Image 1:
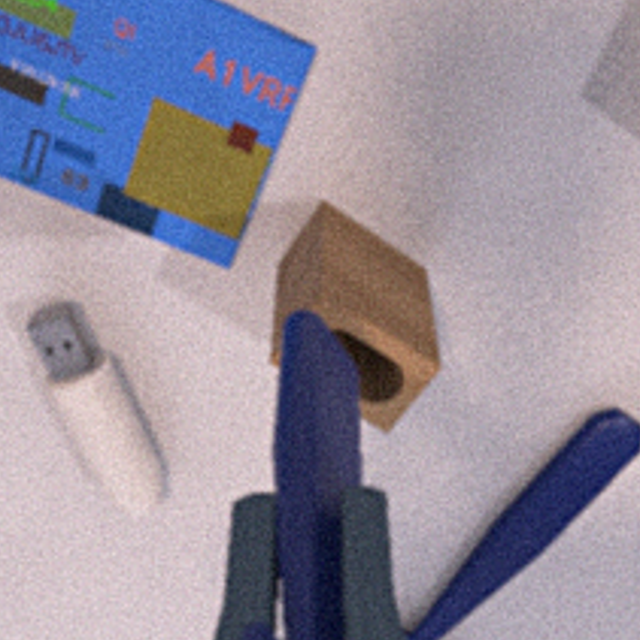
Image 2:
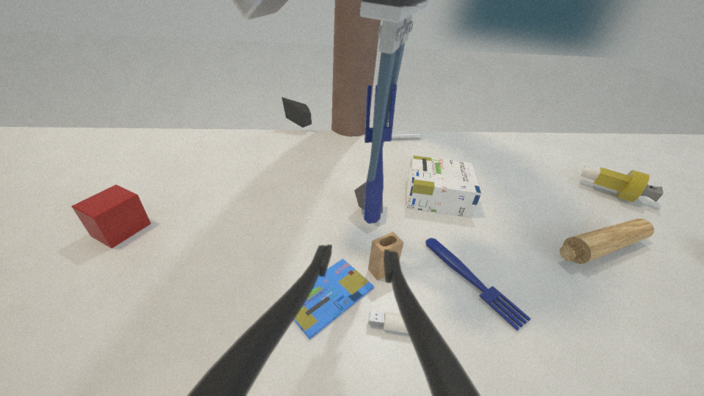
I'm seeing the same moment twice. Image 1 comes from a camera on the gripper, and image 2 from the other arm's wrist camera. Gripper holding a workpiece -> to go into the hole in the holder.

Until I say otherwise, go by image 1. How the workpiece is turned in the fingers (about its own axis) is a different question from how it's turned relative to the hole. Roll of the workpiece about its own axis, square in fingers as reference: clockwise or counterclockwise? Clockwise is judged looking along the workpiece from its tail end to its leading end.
Counterclockwise
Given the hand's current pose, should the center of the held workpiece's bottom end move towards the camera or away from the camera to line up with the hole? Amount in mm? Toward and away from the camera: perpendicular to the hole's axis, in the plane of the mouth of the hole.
Away, 15 mm
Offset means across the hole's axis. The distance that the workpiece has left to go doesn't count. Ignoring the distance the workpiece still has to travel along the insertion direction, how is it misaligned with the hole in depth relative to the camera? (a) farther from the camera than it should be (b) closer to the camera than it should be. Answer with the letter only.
b
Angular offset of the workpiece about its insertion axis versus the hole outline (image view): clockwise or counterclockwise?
clockwise
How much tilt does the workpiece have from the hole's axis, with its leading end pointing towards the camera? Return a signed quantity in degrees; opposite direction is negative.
-3
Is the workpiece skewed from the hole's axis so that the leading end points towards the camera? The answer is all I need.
No
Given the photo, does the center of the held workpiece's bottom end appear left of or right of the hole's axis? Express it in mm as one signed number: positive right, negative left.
-5
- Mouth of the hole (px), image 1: (356, 367)
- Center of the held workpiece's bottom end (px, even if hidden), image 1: (321, 340)
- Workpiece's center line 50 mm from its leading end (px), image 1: (316, 543)
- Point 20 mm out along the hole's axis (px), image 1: (359, 432)
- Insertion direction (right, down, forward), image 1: [-0.05, -0.64, 0.77]
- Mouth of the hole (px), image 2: (388, 241)
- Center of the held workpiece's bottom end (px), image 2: (371, 221)
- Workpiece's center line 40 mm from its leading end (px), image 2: (374, 181)
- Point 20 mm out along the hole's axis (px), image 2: (391, 224)
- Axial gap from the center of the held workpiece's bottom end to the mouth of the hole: 20 mm
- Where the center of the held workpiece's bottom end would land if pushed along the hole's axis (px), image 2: (369, 239)
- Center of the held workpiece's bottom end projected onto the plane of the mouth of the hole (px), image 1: (322, 278)
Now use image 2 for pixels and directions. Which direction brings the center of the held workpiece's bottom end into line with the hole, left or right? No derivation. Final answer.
Right
